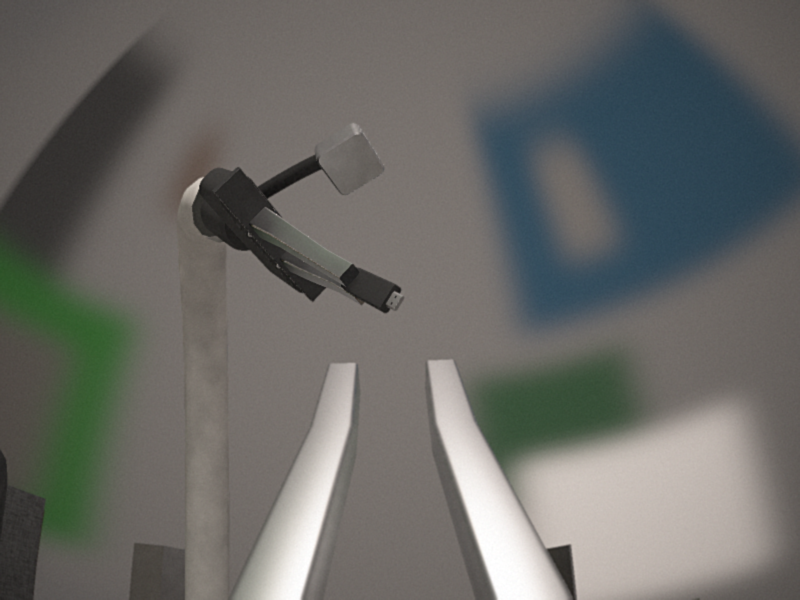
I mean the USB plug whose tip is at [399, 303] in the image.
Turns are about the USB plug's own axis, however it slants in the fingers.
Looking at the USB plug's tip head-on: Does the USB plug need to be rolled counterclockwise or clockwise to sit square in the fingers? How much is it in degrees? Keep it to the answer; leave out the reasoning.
Clockwise, 13.4 degrees

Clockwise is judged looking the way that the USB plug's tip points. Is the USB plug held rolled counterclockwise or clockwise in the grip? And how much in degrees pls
Clockwise, 13.4 degrees
